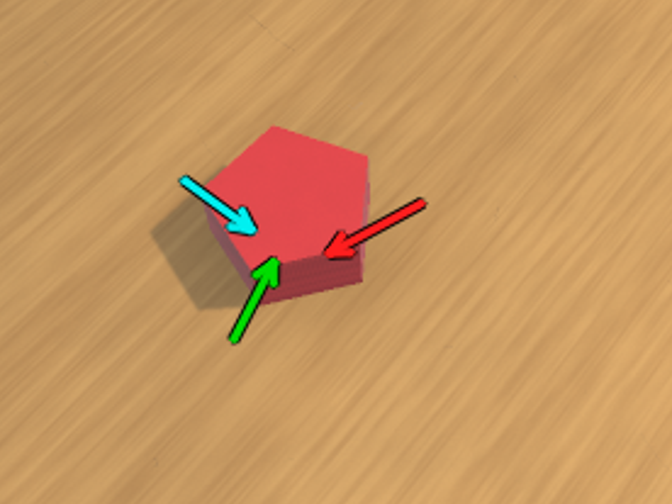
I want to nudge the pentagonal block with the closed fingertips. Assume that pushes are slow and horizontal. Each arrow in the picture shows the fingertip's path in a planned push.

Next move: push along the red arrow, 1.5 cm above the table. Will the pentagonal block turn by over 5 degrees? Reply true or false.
true
